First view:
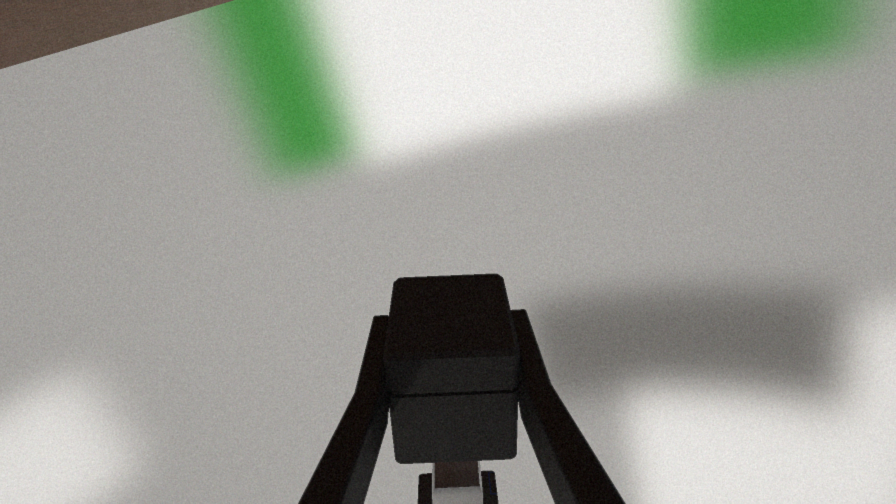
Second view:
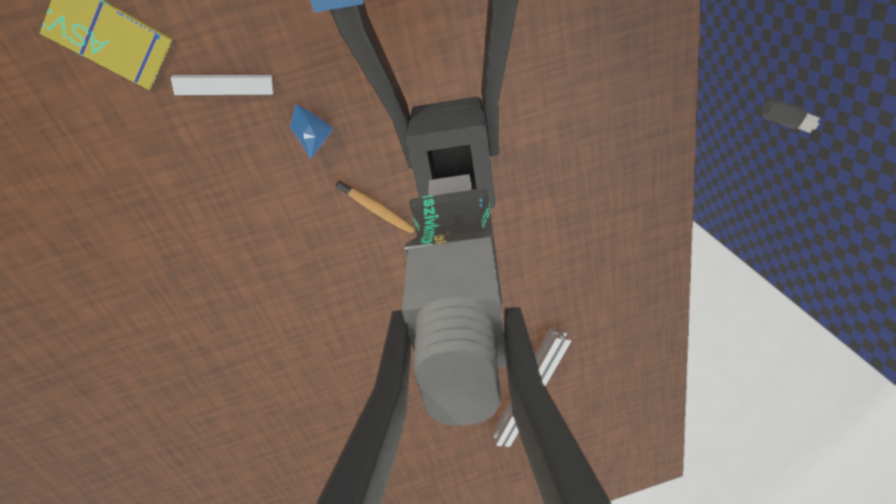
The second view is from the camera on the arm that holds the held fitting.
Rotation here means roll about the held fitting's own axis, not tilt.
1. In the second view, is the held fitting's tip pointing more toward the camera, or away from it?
Away
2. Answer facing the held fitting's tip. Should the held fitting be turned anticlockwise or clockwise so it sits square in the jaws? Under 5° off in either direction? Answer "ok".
Anticlockwise
